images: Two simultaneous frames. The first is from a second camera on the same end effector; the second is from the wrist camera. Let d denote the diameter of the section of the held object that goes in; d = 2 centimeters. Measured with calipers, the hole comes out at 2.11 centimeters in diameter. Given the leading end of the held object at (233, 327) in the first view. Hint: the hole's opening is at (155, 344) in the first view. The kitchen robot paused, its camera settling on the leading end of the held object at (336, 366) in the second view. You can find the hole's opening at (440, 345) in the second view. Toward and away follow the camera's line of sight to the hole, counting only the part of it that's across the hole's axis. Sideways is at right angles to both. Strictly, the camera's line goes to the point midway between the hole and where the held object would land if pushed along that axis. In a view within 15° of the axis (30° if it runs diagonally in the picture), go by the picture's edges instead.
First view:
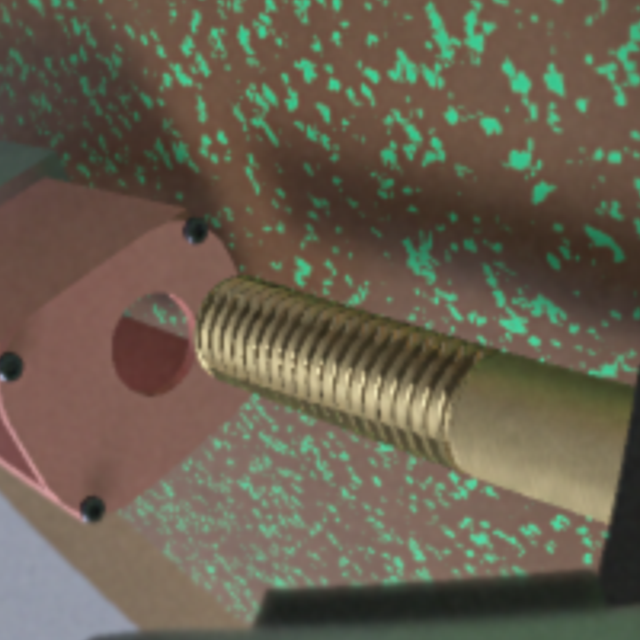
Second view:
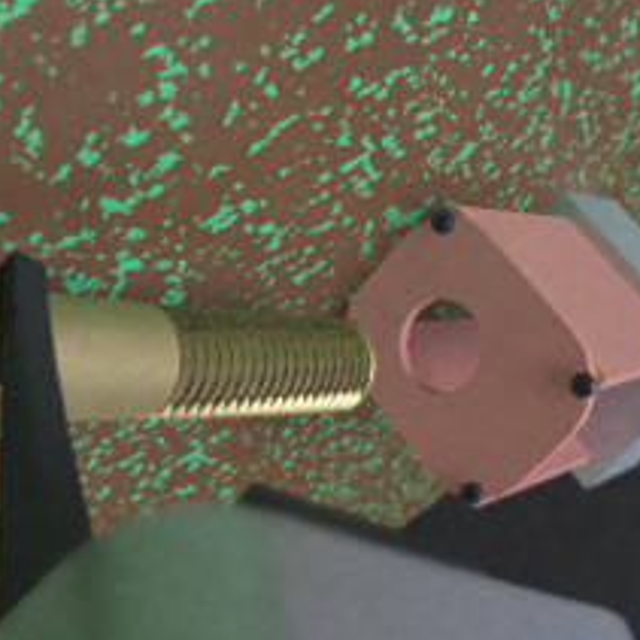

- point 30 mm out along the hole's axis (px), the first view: (240, 377)
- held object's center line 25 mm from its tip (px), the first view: (325, 359)
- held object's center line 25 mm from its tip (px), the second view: (265, 364)
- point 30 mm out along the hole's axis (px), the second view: (368, 353)
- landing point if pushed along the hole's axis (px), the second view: (406, 358)
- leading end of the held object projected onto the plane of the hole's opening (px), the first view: (153, 300)

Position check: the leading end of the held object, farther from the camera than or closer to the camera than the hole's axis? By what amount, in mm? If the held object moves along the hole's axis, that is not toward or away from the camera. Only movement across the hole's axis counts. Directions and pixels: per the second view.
8.9 mm farther

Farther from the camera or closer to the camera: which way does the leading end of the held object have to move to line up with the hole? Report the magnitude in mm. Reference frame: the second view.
8.9 mm closer

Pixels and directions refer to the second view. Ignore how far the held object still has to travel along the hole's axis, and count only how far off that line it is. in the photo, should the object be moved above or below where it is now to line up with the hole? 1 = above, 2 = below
1

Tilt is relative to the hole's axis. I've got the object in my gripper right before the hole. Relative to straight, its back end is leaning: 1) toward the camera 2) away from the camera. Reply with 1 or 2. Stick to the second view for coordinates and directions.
1

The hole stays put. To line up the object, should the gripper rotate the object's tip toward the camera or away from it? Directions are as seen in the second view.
Rotate the tip 2° toward the camera.

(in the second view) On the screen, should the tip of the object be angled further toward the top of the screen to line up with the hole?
Yes

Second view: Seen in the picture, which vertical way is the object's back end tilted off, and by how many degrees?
Up, 4°

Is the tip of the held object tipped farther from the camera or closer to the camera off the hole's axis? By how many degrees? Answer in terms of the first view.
4° closer

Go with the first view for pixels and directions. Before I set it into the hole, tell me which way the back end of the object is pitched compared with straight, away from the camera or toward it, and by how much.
Away from the camera by 4°
